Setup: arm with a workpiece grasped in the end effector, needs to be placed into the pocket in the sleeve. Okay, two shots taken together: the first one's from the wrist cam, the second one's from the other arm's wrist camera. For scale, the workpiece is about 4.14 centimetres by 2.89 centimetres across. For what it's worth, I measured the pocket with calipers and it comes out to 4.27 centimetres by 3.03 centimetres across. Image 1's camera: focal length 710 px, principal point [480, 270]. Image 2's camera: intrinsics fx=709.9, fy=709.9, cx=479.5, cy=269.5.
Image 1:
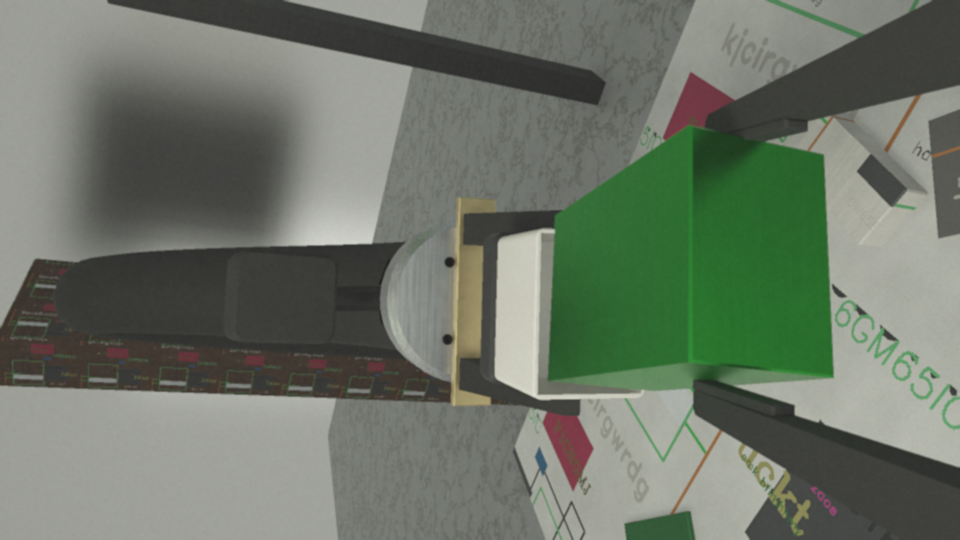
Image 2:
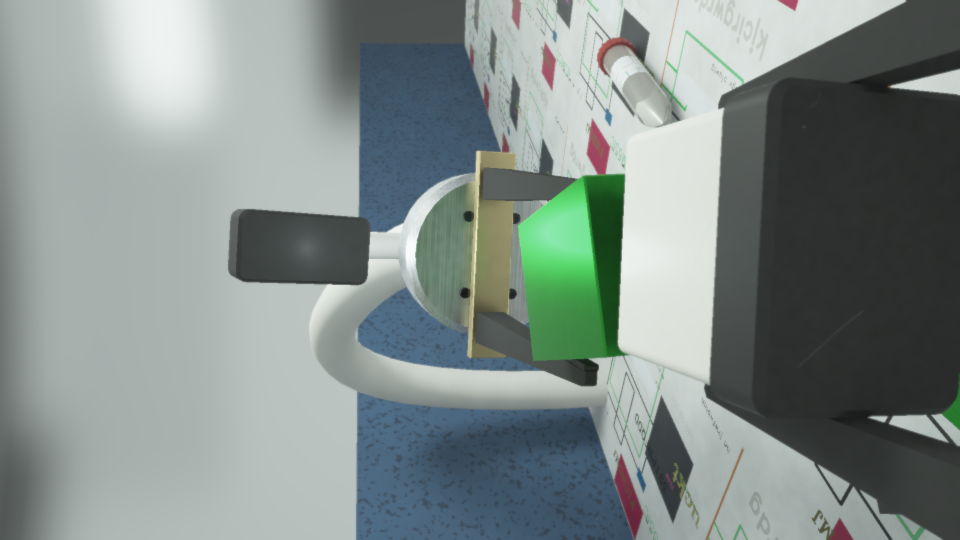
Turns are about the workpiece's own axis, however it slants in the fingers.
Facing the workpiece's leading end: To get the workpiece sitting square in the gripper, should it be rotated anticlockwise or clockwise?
clockwise
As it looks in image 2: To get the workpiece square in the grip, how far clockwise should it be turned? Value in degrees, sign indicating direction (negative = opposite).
+6
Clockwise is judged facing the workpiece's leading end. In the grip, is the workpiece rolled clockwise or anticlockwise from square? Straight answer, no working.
anticlockwise
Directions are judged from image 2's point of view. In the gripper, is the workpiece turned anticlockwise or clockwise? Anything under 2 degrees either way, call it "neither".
anticlockwise
